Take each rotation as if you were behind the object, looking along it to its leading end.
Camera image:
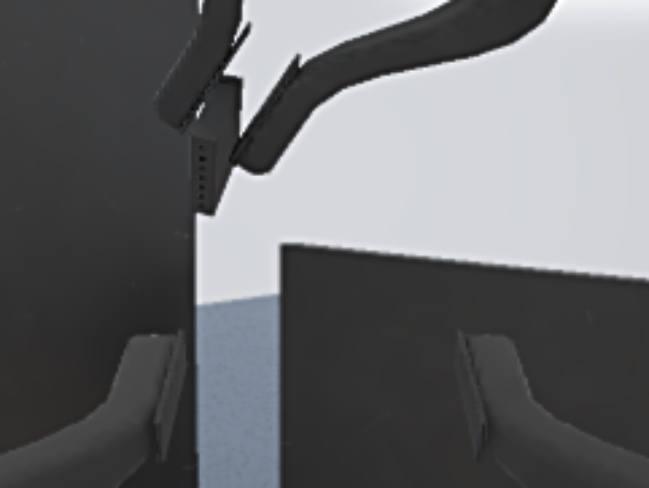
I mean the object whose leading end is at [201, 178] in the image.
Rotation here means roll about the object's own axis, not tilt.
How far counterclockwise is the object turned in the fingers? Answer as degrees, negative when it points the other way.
-26
